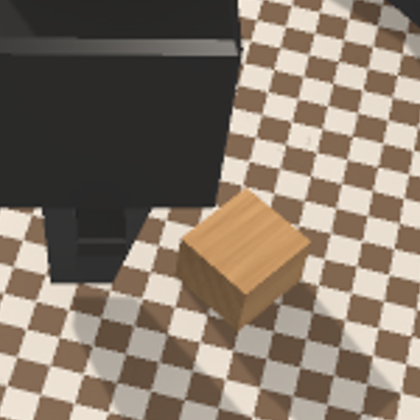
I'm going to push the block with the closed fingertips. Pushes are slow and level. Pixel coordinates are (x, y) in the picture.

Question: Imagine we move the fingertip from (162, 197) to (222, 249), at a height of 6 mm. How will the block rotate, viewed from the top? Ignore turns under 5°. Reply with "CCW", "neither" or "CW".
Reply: neither
